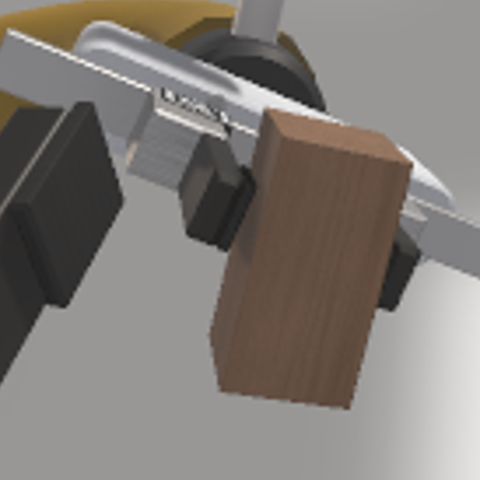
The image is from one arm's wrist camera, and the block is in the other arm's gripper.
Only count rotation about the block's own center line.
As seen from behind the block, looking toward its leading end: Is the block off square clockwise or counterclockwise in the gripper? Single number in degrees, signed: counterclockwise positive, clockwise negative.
-11
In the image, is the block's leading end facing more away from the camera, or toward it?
Toward
